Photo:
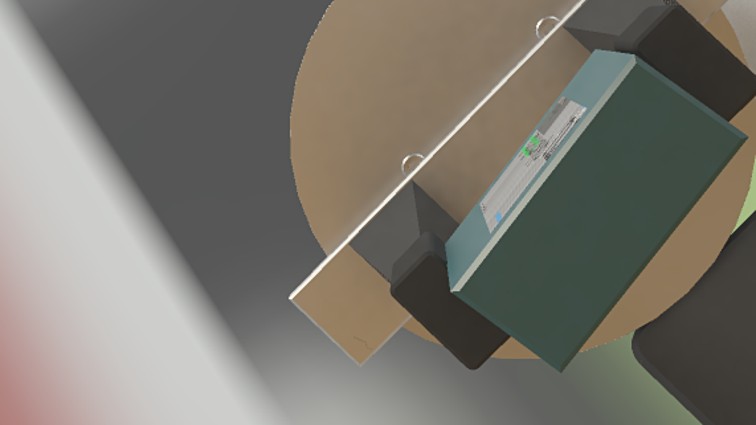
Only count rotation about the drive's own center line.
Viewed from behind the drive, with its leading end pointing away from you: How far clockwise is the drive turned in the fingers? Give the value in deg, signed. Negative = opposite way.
7.2

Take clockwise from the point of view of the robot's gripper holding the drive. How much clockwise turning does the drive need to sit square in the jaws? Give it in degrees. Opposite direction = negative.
-7.2
